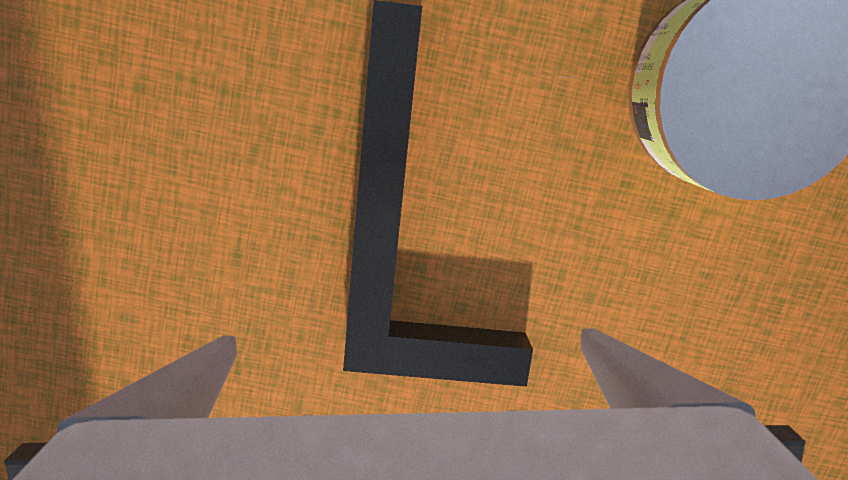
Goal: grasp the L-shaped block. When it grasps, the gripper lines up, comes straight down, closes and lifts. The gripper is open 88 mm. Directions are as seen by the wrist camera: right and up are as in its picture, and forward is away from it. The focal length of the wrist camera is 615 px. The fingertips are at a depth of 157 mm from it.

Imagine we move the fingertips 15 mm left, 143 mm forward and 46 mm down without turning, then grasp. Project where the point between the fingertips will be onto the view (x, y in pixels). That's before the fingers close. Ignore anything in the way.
[385, 387]

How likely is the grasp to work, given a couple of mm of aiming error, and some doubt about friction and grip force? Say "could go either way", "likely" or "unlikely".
unlikely

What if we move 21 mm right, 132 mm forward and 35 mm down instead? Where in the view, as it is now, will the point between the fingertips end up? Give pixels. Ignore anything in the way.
[460, 370]

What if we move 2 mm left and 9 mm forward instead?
[401, 336]

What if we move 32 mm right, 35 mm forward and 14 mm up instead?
[515, 279]

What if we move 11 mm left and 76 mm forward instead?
[385, 309]

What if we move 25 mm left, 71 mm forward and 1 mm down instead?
[346, 312]
